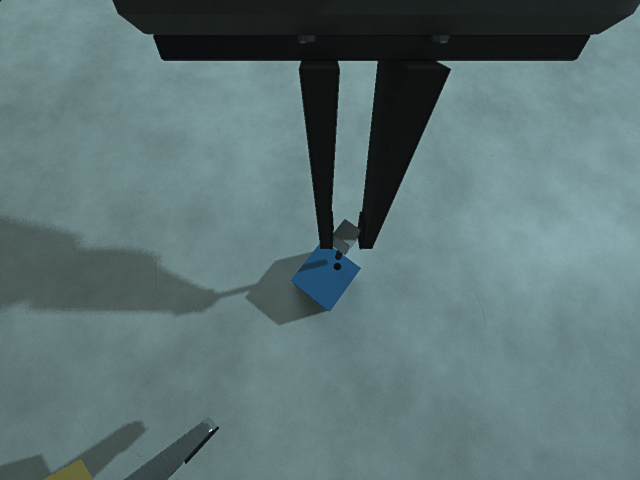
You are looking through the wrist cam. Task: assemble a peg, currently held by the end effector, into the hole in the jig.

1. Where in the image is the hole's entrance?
(337, 266)
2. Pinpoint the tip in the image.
(338, 257)
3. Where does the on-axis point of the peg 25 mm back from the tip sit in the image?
(341, 249)
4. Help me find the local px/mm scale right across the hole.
1.3
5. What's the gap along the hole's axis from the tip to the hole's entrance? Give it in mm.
Hard to tell when looking along the axis: roughly 0 to 21 mm. A look from the side would settle it.
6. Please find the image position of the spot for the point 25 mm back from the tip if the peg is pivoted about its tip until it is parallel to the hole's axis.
(341, 249)
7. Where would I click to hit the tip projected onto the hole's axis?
(338, 264)
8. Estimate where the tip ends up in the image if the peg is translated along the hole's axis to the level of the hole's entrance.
(337, 259)
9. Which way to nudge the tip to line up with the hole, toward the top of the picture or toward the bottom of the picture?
down
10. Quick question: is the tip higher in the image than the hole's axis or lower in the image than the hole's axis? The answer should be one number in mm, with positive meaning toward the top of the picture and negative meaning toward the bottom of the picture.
5.9
